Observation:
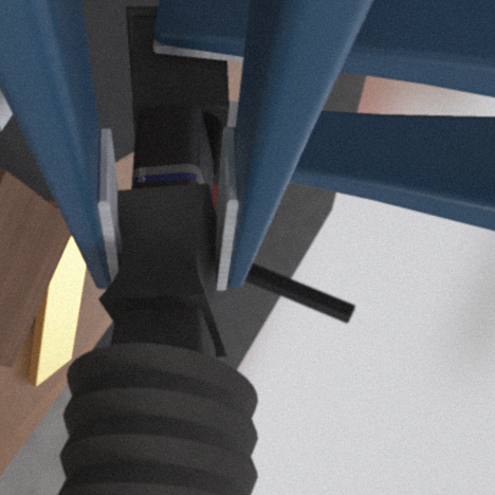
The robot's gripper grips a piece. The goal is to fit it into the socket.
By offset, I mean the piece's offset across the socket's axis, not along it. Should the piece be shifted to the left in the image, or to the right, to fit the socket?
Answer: It should be shifted to the right.
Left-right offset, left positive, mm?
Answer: 0.8 mm
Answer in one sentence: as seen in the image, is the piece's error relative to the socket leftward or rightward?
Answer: Its error is leftward.
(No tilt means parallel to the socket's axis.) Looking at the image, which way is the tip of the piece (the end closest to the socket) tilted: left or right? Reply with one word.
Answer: right
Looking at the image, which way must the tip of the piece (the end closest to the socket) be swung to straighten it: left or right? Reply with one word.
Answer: left
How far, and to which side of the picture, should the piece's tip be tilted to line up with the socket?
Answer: 3° to the left
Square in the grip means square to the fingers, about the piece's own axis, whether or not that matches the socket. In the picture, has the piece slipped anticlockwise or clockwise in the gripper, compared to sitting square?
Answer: anticlockwise
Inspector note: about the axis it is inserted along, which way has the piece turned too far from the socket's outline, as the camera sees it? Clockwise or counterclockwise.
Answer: counterclockwise
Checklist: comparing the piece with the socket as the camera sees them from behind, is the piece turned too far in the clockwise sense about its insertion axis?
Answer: No
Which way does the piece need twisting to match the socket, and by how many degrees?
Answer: Clockwise, 11°
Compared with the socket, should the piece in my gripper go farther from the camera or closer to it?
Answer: It should go farther from the camera.
